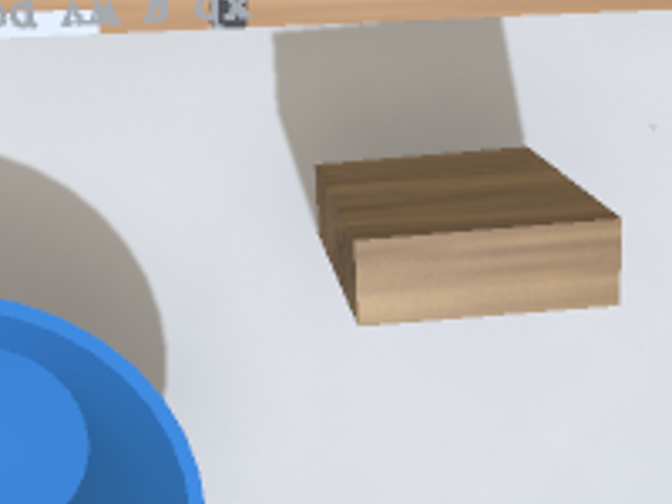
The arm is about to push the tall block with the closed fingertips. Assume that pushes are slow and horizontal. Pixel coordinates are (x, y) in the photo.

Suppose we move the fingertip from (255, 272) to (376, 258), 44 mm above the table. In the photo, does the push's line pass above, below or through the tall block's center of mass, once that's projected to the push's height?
Through it

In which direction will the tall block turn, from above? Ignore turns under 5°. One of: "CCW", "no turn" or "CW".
no turn
